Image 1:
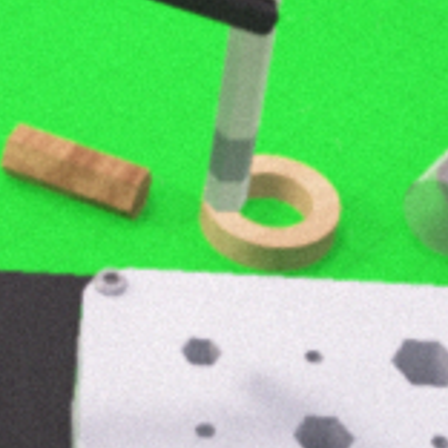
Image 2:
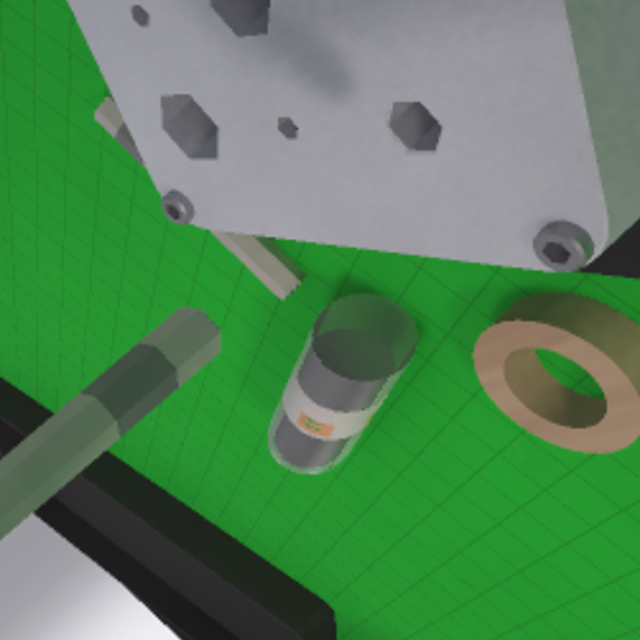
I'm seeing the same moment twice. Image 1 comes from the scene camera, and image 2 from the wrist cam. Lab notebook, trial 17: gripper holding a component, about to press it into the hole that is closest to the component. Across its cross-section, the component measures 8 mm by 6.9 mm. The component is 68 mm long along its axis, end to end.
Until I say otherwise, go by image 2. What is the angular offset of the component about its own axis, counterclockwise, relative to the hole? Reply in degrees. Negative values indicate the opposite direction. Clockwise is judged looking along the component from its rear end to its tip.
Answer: 5
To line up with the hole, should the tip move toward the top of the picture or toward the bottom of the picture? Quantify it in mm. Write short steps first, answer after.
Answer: Tip at [202, 327], hole at [412, 128]
Gap along the axis ≈ 38.6 mm
Pushed straight in, it lands at [414, 134]
Its miss has a component of 5.6 px toward the bottom of the picture
Scale that way ≈ 7.53 px/mm
Offset = 5.6 / 7.53 = 0.7 mm
So: 0.7 mm up
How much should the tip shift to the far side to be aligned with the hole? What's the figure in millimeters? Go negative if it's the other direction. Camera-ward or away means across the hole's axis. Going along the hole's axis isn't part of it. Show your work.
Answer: Image 2: tip at [202, 327], hole at [412, 128]
Image 1: tip at [224, 200], hole at [201, 350]
Let g be the gap along the axis, d the offset away from image 2's camera, and s the offset downward in image 2
s ≈ 0.7 mm
In image 2 it looks 31.3 mm out along the axis: 0.8 g + 0.6 d = 31.3
In image 1 it looks -0.1 mm across the axis (right is positive): 0.72 d - 0.69 s = -0.1
Solving: g = 38.7 mm, d = 0.5 mm
So: -0.5
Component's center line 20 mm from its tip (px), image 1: [237, 118]
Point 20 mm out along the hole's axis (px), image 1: [212, 277]
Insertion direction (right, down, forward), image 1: [-0.08, 0.78, 0.62]
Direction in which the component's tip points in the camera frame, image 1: [-0.08, 0.75, 0.65]
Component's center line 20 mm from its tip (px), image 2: [89, 424]
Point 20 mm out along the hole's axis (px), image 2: [302, 228]
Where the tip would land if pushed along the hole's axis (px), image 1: [201, 347]
